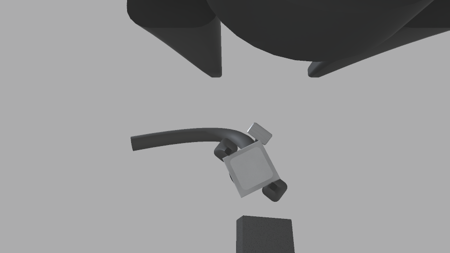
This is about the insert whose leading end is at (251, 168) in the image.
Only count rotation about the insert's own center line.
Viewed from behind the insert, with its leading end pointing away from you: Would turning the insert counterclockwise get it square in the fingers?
No
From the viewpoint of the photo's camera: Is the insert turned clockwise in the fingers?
Yes
